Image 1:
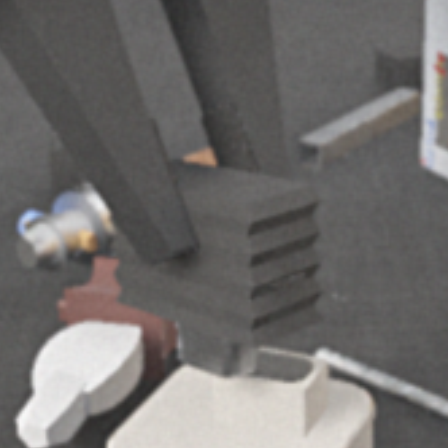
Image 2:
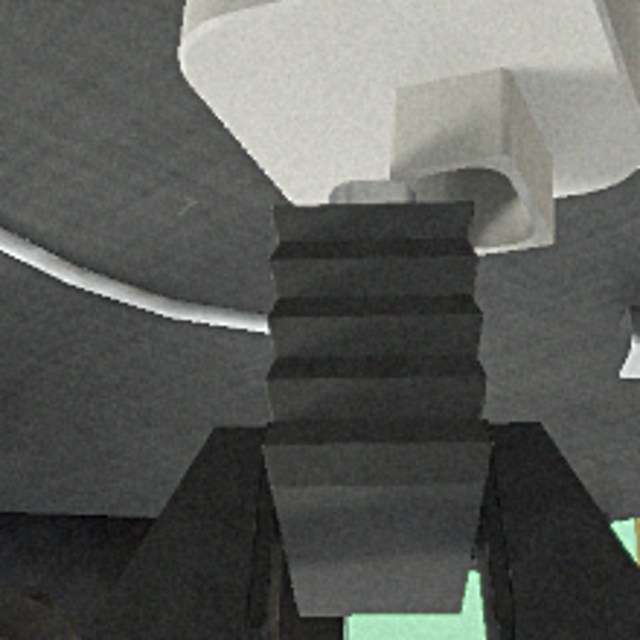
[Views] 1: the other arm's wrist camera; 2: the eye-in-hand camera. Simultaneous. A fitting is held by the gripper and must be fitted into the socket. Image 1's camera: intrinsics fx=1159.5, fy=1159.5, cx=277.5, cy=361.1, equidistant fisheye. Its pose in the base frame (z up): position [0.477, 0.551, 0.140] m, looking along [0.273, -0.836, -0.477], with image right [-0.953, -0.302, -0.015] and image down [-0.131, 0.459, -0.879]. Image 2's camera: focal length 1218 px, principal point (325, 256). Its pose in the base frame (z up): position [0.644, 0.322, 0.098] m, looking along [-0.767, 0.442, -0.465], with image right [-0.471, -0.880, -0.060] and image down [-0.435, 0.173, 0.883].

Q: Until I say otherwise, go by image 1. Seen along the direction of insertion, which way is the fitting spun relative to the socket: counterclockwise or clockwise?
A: It's spun clockwise.

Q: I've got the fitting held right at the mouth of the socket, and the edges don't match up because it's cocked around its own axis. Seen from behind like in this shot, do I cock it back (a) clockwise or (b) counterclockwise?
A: b

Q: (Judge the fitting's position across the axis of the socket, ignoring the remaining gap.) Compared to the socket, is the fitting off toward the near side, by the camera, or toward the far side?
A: Toward the near side, 5.2 mm.

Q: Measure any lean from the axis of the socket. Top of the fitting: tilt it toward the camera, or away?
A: Toward

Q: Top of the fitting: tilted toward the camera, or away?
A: Away
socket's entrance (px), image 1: (270, 365)
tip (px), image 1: (218, 364)
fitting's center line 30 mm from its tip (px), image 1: (210, 210)
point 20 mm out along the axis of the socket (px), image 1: (268, 271)
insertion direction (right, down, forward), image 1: [0.02, 0.88, 0.48]
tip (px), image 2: (372, 221)
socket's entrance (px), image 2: (475, 210)
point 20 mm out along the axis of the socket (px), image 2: (474, 386)
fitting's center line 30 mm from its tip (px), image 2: (378, 497)
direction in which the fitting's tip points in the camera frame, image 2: [0.00, -0.85, 0.53]
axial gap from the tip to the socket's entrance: 3.5 mm
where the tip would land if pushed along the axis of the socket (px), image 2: (373, 192)
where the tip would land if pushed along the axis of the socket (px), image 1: (219, 380)

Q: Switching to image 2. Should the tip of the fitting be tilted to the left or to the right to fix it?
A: The tip should be tilted to the right.

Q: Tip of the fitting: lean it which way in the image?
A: Right
